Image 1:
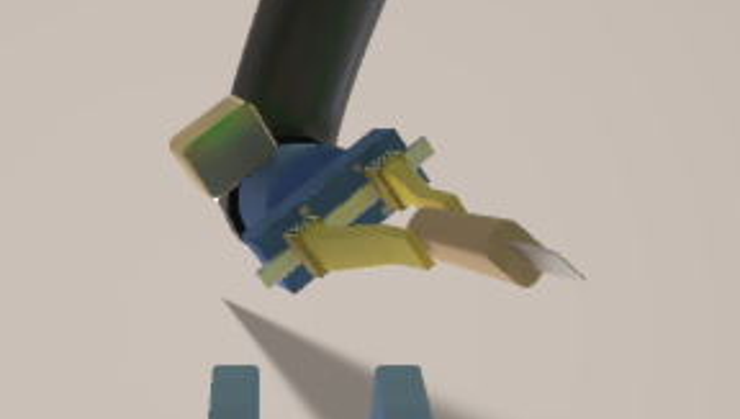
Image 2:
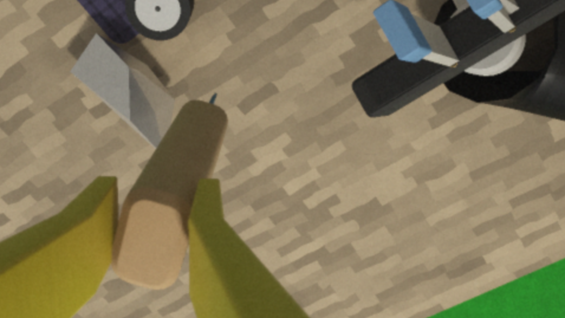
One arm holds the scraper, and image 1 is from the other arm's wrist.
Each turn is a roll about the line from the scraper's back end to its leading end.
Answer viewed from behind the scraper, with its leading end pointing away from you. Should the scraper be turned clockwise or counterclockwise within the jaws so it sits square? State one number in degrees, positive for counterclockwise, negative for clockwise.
+15
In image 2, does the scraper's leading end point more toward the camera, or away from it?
away
